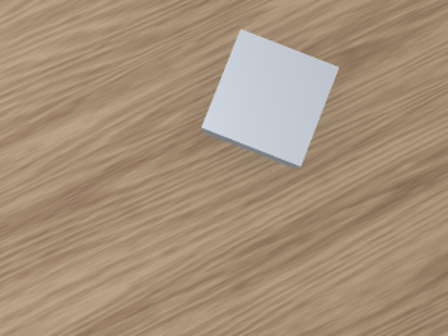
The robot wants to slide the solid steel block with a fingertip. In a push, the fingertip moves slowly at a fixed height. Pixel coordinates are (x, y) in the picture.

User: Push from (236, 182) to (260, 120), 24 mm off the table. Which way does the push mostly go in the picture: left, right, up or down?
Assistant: up

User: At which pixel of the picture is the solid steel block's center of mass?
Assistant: (268, 100)

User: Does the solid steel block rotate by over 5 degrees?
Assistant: No
